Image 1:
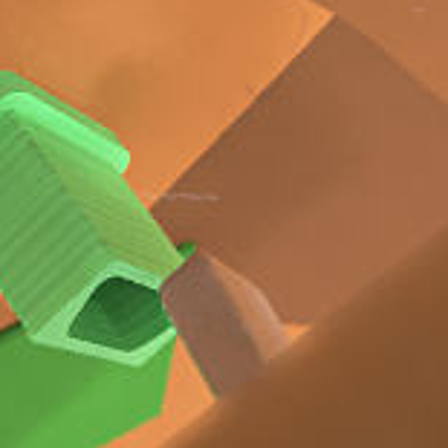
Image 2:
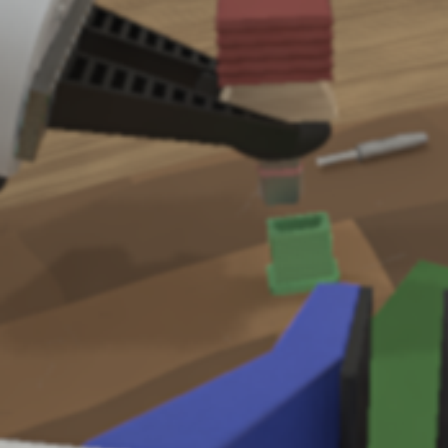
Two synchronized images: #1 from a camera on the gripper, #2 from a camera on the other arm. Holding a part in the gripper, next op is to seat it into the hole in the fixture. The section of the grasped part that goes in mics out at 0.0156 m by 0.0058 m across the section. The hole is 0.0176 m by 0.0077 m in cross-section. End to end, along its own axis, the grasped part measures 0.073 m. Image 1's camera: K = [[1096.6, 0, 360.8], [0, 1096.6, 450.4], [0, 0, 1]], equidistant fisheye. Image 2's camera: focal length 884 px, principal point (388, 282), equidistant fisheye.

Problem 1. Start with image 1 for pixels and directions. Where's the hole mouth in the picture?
(128, 318)

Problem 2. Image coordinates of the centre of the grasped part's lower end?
(203, 283)

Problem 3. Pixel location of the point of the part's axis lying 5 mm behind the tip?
(231, 330)

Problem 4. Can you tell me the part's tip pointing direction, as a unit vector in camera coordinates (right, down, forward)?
[-0.51, -0.85, 0.16]

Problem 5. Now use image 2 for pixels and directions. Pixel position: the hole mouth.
(298, 223)

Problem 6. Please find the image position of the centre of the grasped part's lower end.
(281, 200)

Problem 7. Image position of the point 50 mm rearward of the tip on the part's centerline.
(275, 68)

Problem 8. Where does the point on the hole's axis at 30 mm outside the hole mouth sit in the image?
(291, 143)

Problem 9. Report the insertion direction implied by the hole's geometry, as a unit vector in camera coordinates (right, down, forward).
[0.01, 0.80, 0.60]

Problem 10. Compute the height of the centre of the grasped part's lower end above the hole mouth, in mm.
4.5 mm

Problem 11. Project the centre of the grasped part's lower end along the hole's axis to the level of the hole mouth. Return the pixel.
(282, 211)

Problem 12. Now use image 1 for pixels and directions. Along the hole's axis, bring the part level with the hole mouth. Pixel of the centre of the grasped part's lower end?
(175, 245)

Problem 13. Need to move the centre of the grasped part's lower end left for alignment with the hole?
Yes

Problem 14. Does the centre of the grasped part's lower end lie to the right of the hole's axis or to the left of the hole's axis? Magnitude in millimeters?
Right, 7.2 mm

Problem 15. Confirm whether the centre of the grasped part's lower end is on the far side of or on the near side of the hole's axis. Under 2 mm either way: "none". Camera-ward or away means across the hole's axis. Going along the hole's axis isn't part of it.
Near side

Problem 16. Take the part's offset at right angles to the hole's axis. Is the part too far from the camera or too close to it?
Too close to the camera, by 6.6 mm.

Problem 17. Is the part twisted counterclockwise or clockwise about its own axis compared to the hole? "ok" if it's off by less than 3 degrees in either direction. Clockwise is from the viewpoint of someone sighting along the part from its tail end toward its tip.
Clockwise

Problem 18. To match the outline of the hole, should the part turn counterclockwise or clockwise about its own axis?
Counterclockwise

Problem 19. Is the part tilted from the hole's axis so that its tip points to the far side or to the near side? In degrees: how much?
Near side, 3 degrees

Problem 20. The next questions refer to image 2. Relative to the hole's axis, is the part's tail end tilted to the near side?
Yes
